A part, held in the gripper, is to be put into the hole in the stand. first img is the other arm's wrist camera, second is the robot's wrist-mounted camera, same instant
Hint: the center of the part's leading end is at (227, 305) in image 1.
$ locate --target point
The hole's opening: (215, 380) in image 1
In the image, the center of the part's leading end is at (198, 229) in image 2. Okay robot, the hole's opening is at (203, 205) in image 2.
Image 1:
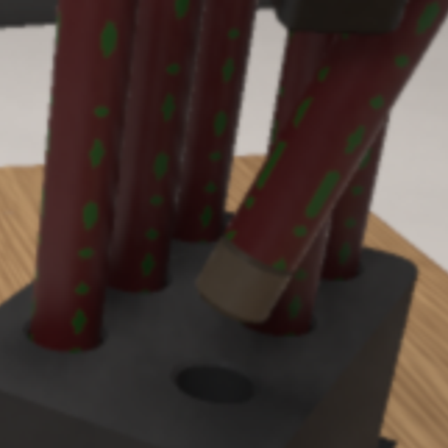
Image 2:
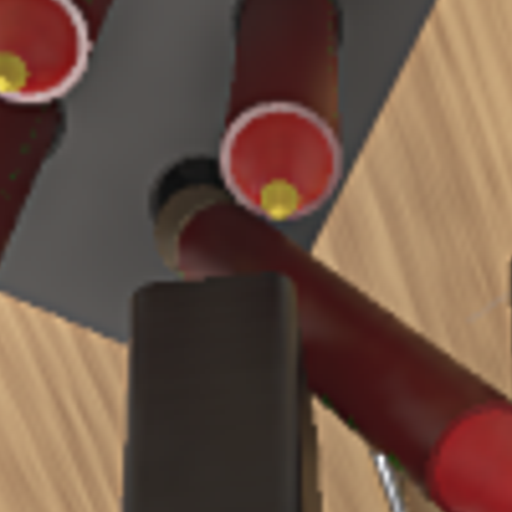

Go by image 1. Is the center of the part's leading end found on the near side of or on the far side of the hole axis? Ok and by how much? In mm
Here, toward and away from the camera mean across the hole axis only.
far side, 0.8 mm

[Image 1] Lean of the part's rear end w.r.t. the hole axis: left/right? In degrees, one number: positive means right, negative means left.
20

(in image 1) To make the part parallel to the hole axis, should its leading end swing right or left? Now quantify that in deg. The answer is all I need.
right, 20°

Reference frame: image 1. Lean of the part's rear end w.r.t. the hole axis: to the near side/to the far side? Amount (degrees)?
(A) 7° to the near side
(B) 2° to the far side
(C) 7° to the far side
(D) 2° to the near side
C

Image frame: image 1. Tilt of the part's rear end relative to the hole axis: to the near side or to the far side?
far side

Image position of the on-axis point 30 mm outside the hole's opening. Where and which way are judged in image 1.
(249, 177)

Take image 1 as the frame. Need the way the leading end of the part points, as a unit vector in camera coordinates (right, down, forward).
[-0.38, 0.82, 0.42]

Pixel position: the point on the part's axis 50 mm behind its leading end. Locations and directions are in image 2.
(367, 367)

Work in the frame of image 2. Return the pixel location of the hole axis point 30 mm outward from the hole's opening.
(188, 297)

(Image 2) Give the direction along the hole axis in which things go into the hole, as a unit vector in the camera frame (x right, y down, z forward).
[-0.12, -0.46, 0.88]

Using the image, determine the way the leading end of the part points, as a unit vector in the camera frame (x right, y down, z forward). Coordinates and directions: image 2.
[-0.46, -0.36, 0.81]

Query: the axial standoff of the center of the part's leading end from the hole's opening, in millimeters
11.2 mm

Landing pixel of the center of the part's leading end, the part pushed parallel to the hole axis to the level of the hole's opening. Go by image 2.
(203, 198)

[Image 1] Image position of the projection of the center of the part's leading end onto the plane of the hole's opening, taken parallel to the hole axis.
(215, 377)
